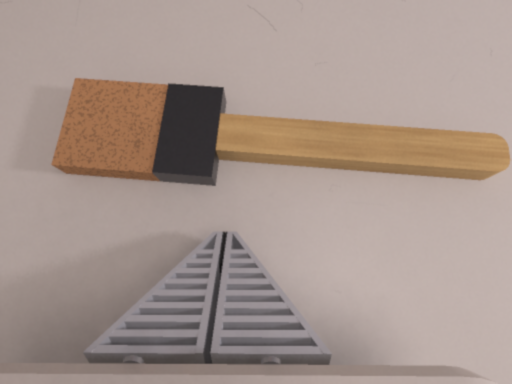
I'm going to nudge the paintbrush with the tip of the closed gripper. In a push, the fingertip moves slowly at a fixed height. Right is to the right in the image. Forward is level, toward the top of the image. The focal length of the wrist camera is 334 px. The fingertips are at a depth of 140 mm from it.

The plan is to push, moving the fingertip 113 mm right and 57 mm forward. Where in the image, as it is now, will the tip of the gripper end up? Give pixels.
[473, 115]

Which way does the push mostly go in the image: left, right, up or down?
right

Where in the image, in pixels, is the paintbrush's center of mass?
[236, 138]

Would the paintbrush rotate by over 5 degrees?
Yes

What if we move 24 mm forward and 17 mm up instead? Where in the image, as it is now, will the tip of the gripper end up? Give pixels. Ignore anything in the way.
[223, 172]
